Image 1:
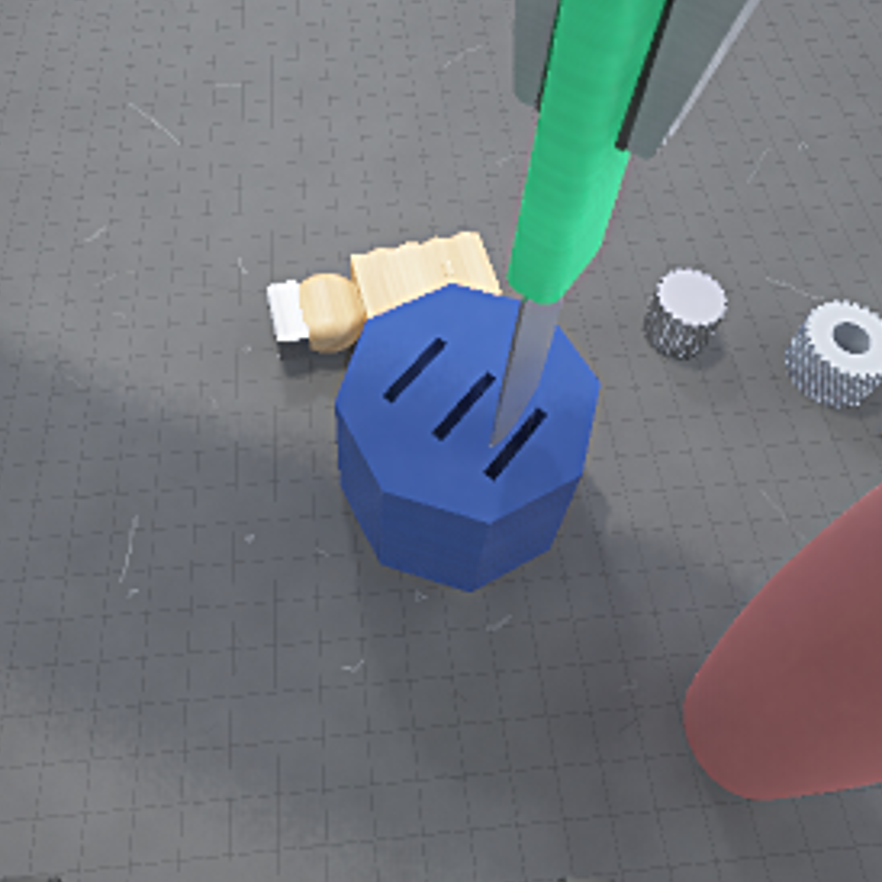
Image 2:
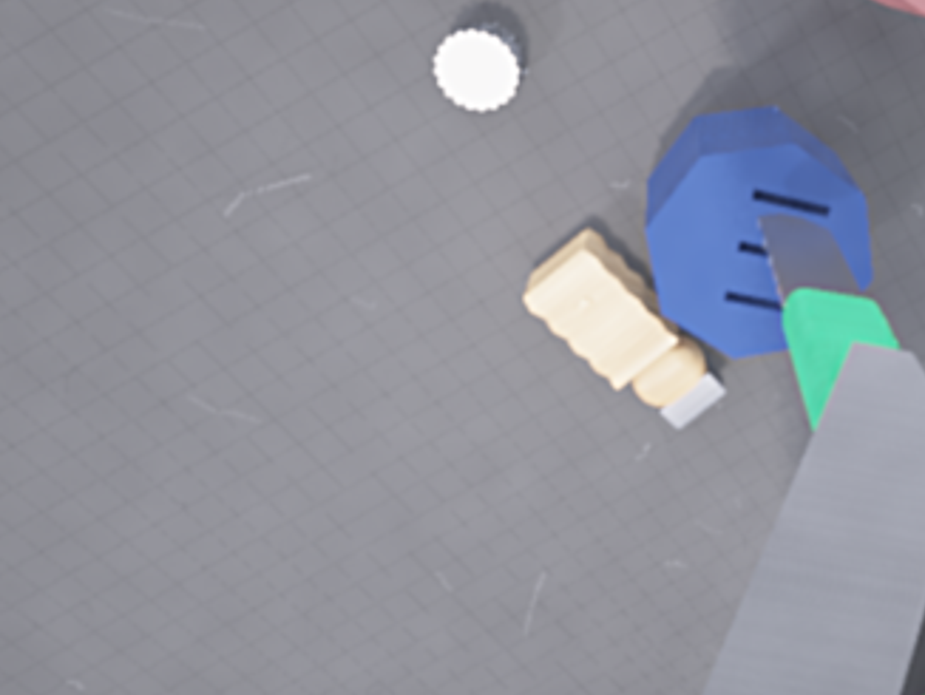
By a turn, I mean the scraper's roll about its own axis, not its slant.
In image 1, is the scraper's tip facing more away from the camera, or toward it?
away
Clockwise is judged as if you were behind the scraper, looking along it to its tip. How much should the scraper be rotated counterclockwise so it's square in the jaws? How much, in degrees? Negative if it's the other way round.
3
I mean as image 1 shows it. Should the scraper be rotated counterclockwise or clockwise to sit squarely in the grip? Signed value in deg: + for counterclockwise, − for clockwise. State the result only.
3
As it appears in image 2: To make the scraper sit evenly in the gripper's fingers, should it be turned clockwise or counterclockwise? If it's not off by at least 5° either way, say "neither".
neither
